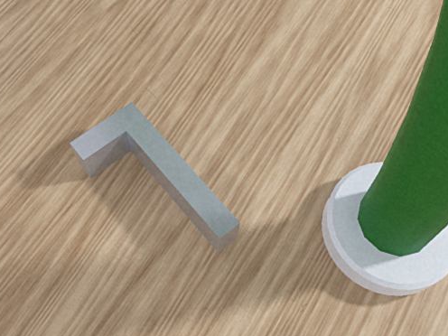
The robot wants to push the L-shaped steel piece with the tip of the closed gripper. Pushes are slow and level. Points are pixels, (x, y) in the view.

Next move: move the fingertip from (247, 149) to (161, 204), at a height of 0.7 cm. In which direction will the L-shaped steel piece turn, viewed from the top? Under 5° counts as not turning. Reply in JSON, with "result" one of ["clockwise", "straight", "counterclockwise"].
{"result": "clockwise"}

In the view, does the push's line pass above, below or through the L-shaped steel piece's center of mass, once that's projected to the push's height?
Below it

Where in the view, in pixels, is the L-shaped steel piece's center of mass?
(156, 168)

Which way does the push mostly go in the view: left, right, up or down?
left
